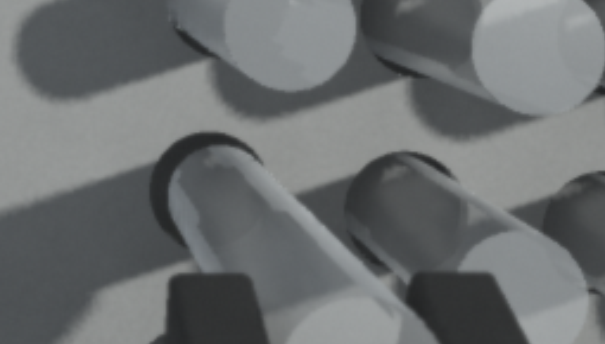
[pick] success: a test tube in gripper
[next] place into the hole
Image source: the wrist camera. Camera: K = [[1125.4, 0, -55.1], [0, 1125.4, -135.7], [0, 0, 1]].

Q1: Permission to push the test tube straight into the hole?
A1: Not yet. Move the test tube 1 mm left. Then push it straight in.
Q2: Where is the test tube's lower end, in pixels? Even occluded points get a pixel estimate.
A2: [218, 195]
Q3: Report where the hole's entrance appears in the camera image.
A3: [210, 192]
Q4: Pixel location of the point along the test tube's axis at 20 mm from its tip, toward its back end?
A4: [257, 246]
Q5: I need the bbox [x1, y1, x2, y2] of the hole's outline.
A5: [149, 131, 271, 253]
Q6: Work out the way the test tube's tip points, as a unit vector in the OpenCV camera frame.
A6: [0.04, 0.03, 1.00]
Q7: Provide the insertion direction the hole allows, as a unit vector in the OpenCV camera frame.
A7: [0.04, 0.03, 1.00]
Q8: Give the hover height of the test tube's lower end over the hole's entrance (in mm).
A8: 0
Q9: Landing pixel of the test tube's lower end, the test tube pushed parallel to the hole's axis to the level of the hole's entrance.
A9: [218, 195]
